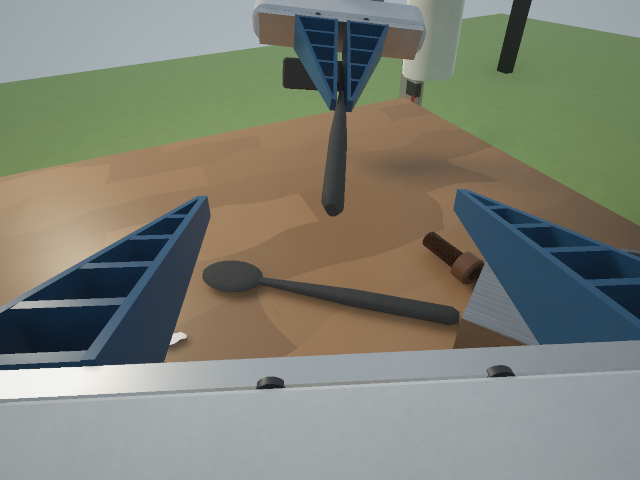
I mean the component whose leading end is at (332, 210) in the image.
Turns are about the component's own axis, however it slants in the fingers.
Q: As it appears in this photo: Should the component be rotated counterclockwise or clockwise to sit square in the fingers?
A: Clockwise

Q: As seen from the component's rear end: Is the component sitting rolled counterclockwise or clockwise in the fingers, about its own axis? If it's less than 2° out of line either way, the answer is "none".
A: Clockwise
